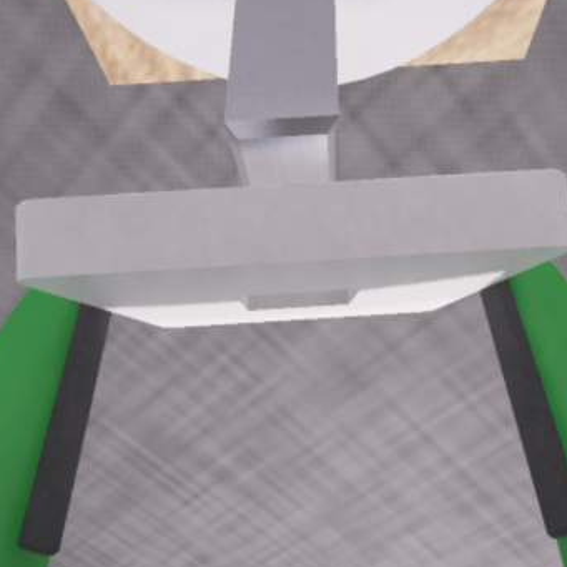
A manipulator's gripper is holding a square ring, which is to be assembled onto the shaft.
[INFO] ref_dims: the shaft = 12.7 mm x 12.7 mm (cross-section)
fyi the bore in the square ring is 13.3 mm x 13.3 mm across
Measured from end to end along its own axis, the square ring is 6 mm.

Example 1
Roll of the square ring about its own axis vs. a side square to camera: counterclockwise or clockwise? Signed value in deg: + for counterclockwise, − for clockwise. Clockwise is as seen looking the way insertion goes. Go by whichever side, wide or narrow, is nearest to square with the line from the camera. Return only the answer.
-0.4
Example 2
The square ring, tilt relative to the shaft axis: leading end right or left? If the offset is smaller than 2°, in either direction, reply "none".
Left
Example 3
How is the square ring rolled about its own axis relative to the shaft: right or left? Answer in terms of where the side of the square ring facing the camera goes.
Right
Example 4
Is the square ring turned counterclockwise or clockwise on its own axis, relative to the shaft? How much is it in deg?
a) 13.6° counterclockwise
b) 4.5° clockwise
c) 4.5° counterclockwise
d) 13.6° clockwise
b
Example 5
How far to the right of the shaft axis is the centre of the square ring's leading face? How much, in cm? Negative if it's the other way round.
0.12
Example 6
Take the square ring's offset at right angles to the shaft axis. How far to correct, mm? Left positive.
1.2 mm
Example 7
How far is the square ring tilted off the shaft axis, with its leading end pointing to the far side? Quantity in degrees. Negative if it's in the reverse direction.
-18.2
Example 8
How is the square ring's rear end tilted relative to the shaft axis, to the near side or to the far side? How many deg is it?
Far side, 18.2°
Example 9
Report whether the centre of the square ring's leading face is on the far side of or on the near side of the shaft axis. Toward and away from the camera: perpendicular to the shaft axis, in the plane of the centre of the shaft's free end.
Far side
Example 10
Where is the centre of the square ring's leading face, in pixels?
[295, 250]
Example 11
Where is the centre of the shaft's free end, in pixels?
[287, 167]
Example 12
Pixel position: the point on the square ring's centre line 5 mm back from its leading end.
[297, 292]
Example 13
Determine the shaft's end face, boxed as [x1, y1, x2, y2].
[237, 134, 329, 196]
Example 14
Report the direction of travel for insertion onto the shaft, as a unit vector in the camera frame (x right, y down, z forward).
[0.00, -0.92, 0.40]
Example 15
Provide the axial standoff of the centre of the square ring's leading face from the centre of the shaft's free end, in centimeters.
0.93 cm
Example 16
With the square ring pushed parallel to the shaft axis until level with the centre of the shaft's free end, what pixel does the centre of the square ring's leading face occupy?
[296, 188]
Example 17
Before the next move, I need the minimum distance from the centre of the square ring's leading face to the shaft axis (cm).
0.39 cm
